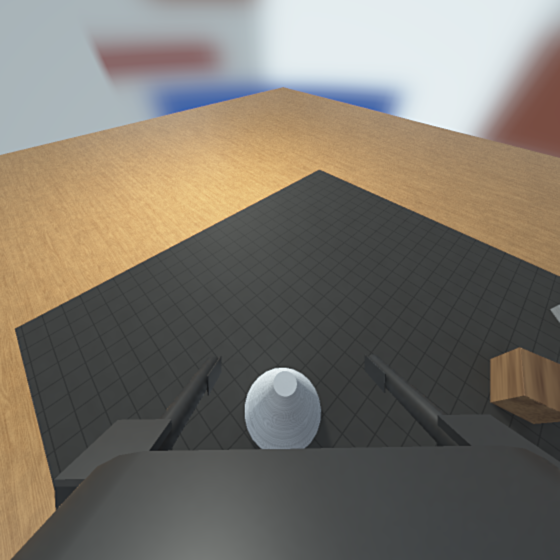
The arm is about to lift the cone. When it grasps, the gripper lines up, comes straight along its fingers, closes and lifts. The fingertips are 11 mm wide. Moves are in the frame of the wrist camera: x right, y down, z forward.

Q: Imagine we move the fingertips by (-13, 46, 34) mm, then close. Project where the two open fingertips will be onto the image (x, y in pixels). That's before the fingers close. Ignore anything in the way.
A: (216, 404) and (332, 402)

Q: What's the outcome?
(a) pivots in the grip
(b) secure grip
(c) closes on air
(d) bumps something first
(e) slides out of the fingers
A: b
